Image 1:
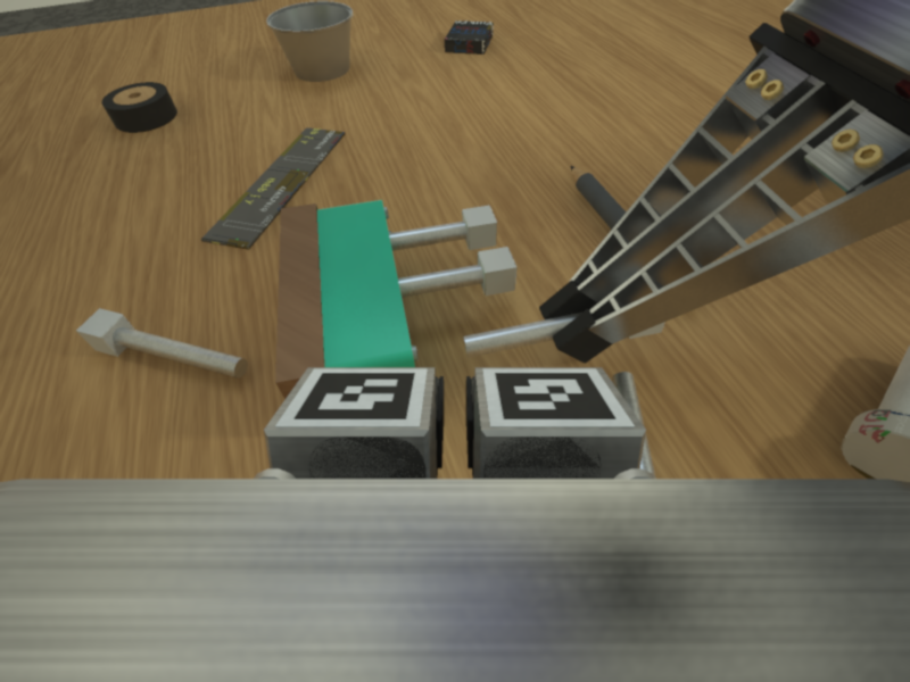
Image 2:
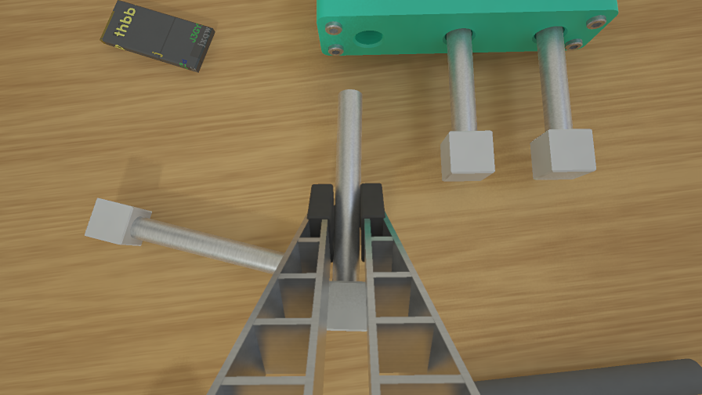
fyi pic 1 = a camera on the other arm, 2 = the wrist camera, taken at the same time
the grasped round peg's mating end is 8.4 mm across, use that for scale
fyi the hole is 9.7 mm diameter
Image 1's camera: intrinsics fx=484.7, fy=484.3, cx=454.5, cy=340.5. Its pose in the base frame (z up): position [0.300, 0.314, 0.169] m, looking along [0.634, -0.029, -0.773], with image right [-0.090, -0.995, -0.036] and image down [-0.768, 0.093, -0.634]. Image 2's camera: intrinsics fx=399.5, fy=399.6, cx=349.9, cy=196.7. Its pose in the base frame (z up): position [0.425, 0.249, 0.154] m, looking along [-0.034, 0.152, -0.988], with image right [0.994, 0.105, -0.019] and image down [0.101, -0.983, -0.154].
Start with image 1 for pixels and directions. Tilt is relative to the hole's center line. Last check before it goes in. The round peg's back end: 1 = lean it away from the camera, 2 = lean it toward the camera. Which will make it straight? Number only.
1
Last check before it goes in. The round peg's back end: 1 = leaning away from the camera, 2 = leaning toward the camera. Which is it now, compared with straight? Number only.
2
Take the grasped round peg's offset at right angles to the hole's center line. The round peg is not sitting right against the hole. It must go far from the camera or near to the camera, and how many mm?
Far from the camera, by 4.4 mm.
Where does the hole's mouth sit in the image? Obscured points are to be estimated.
(410, 343)
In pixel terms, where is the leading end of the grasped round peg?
(465, 347)
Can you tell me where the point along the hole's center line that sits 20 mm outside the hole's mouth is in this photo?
(459, 334)
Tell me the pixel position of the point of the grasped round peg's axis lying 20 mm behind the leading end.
(516, 336)
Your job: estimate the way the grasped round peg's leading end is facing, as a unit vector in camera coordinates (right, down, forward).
[-0.98, 0.20, -0.03]
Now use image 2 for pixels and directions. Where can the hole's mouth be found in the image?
(368, 39)
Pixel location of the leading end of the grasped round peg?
(350, 95)
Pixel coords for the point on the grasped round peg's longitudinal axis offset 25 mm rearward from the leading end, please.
(348, 164)
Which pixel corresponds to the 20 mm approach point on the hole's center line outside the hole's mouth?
(370, 92)
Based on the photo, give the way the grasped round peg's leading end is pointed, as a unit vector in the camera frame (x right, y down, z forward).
[0.02, -0.98, 0.22]
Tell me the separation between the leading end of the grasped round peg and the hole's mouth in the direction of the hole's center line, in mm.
20.8
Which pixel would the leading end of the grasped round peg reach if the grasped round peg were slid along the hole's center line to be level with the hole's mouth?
(349, 39)
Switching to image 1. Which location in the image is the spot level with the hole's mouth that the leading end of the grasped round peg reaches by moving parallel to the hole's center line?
(412, 357)
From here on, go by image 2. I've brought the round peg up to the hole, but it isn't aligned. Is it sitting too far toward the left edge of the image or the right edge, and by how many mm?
The left edge, 6.9 mm
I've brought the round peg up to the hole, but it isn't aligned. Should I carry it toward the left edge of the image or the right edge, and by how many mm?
The right edge, 6.9 mm
